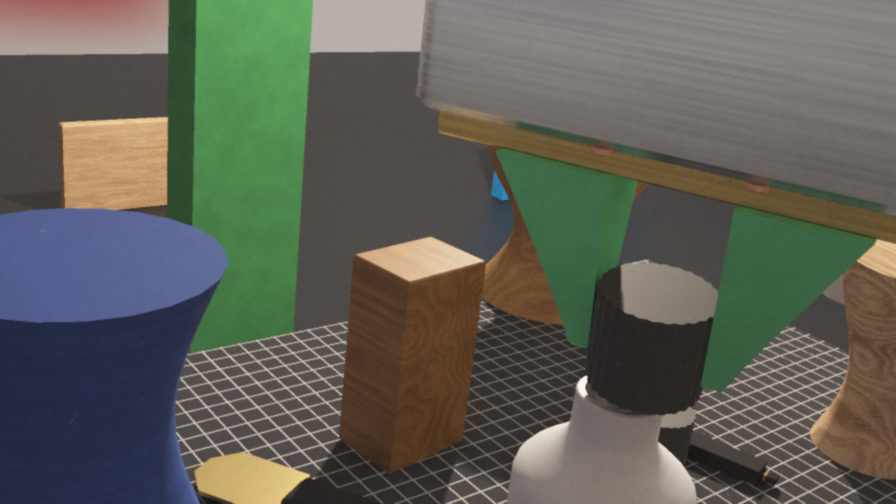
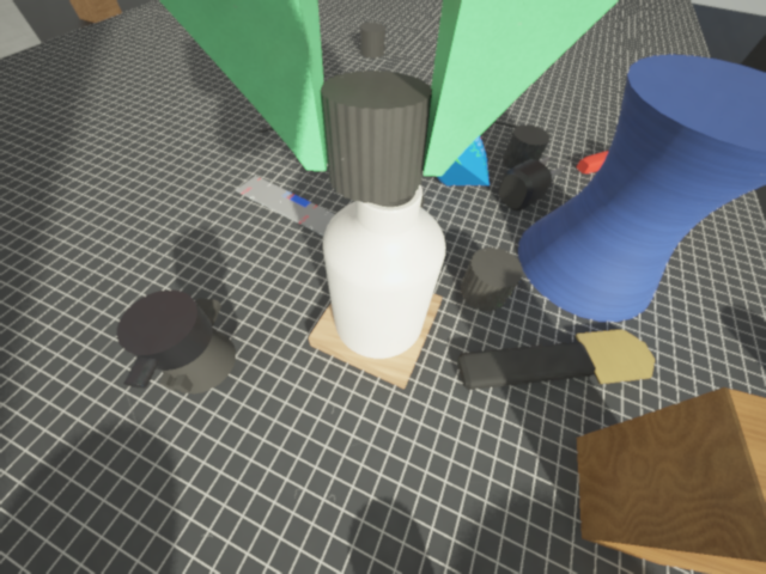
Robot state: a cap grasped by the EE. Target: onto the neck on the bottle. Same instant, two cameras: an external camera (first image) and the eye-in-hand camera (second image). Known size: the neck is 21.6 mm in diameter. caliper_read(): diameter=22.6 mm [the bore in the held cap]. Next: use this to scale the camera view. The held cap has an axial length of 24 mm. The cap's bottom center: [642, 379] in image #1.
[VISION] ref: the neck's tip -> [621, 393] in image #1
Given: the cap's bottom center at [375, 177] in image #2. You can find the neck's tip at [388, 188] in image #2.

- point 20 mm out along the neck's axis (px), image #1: [635, 318]
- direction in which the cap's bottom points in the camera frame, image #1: [-0.07, 0.88, 0.47]
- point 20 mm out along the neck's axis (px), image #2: [393, 127]
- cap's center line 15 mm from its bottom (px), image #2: [376, 127]
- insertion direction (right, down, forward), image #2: [-0.05, 0.56, 0.83]
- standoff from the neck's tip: 4.7 mm
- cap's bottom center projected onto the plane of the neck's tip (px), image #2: [375, 190]
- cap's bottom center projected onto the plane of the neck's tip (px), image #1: [639, 396]
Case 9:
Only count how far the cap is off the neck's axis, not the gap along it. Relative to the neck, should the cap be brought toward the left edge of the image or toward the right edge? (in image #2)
It should be brought toward the right edge.
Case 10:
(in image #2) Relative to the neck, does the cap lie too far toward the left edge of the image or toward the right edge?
It lies too far toward the left edge.
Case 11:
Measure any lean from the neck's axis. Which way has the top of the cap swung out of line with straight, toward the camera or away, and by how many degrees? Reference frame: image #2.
Away from the camera, 8°
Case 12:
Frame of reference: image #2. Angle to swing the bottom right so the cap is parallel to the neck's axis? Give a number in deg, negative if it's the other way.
-2
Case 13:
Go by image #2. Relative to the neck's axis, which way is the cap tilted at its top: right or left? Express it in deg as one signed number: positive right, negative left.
-2
